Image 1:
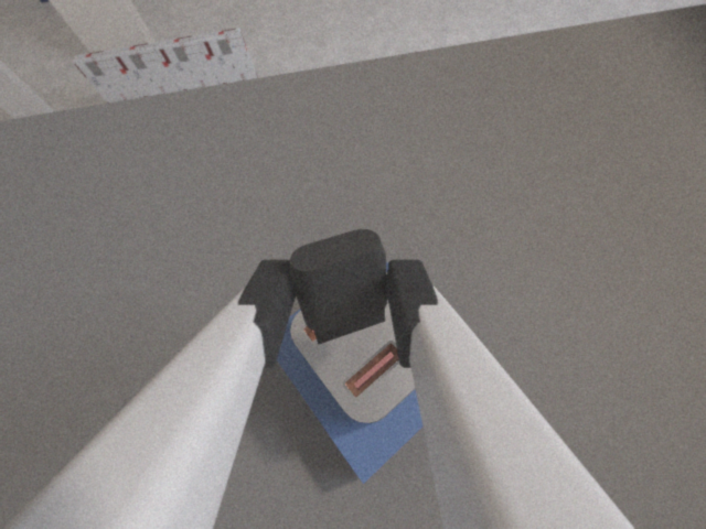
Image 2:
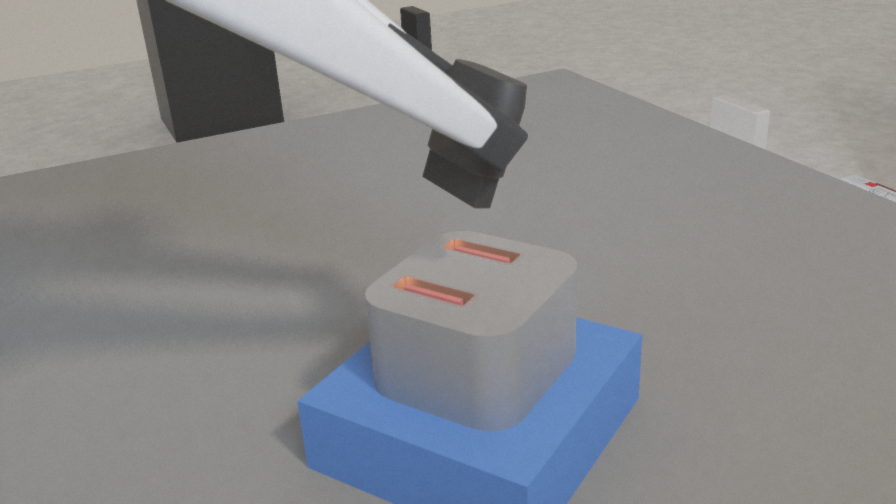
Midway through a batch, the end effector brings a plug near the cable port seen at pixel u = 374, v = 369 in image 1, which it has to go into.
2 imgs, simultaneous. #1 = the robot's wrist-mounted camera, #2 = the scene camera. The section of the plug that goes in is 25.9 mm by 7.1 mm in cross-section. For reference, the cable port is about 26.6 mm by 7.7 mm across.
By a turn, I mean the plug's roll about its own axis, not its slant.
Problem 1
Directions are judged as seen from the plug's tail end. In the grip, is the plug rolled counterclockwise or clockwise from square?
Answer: counterclockwise

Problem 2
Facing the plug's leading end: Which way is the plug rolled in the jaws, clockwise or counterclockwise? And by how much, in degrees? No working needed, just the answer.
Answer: clockwise, 19°

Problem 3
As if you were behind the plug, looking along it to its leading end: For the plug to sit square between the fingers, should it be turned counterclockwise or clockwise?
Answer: clockwise

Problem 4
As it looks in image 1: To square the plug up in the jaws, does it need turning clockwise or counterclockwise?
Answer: clockwise
